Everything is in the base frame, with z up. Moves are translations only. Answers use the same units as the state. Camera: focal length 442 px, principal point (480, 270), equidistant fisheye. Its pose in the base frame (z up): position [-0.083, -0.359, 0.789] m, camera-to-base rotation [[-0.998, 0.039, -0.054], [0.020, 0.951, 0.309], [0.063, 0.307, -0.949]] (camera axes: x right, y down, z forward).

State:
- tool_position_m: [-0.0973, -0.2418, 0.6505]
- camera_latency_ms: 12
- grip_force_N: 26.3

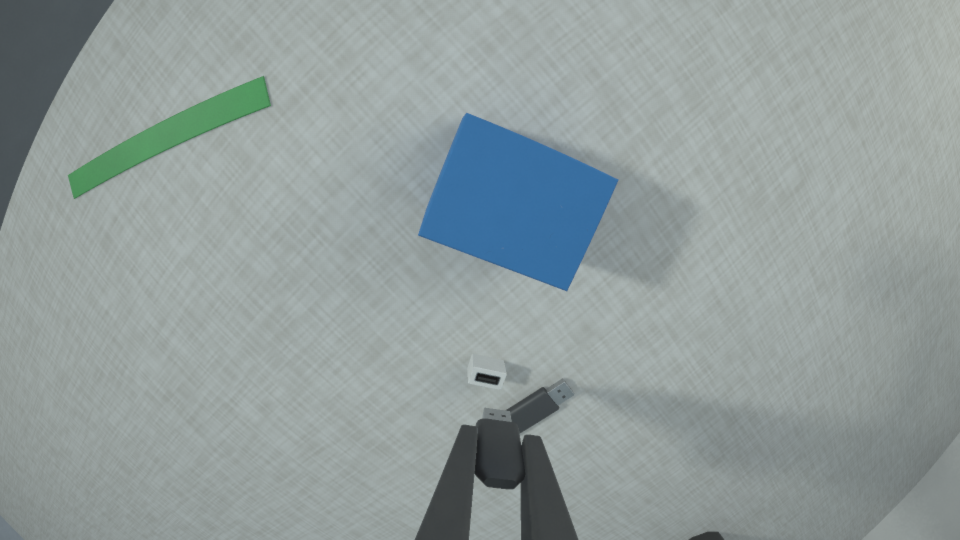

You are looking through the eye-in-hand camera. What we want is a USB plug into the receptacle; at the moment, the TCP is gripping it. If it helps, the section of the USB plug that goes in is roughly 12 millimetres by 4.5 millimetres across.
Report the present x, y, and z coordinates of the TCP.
[-0.0973, -0.2418, 0.6505]
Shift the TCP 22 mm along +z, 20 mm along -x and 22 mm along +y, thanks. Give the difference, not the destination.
[-0.0200, 0.0220, 0.0220]
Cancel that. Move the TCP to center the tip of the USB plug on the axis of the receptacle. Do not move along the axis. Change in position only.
[0.0014, 0.0027, 0.0000]
